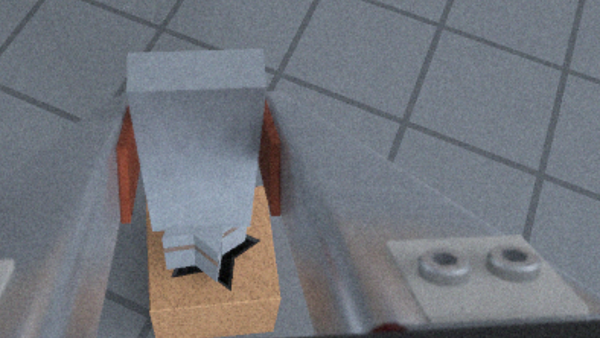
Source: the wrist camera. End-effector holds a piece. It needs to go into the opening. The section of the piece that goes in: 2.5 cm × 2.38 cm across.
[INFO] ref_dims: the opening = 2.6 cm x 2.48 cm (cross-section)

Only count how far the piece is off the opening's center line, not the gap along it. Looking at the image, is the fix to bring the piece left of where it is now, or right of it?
The fix is to bring it right.
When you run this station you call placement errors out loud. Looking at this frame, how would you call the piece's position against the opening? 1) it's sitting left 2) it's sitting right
1
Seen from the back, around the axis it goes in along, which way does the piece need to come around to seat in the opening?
Counterclockwise
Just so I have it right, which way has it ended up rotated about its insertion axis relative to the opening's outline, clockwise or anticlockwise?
Clockwise
